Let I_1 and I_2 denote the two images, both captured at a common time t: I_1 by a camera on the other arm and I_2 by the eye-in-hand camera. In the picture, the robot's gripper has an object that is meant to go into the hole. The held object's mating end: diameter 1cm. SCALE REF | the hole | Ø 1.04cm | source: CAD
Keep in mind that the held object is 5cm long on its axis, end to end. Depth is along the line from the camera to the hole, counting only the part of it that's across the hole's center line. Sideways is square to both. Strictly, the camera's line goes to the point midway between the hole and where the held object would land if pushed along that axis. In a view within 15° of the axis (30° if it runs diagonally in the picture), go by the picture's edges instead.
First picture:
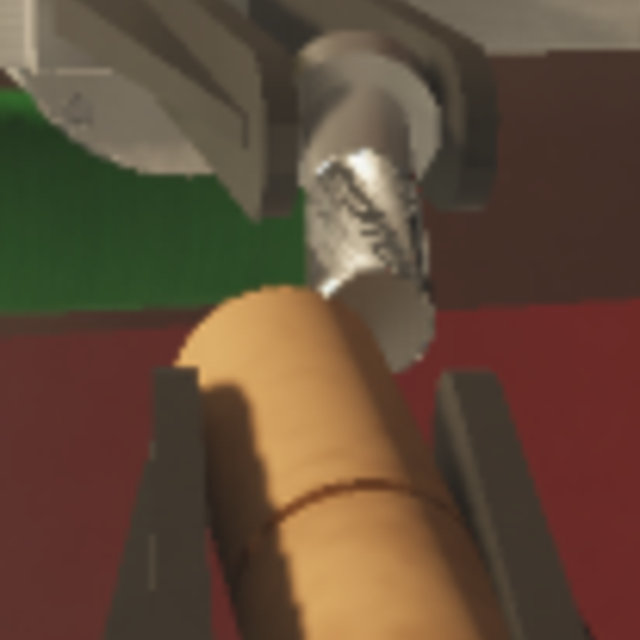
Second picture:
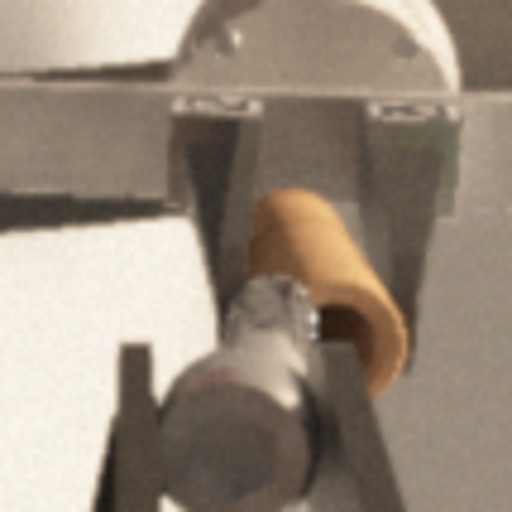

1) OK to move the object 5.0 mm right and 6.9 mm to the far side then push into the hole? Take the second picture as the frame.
No. Swing the object's back end 9° right and 5° to the far side, pivoting on its tip. Then make that move, and guide it straight in.
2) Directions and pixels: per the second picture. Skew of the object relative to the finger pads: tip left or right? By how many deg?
10° right
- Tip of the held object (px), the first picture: (372, 324)
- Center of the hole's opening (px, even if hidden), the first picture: (277, 381)
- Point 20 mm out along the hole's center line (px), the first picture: (238, 276)
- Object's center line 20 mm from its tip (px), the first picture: (364, 222)
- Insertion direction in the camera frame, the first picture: [0.07, 0.44, -0.90]
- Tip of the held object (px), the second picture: (272, 314)
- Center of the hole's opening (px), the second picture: (334, 348)
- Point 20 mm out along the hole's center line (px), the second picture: (359, 402)
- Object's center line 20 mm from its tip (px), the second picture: (258, 362)
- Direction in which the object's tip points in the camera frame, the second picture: [0.22, -0.26, 0.94]
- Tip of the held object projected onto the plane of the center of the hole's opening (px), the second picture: (271, 312)
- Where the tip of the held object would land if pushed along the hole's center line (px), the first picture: (374, 330)
